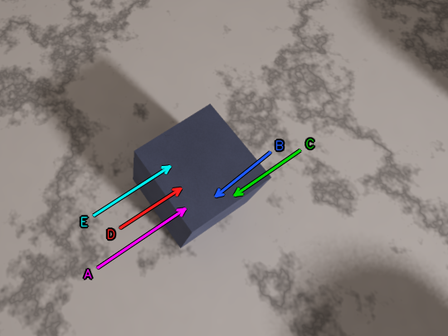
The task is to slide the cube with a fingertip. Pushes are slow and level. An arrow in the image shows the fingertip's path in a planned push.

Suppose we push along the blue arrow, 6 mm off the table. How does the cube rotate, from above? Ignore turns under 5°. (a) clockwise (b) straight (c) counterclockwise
a
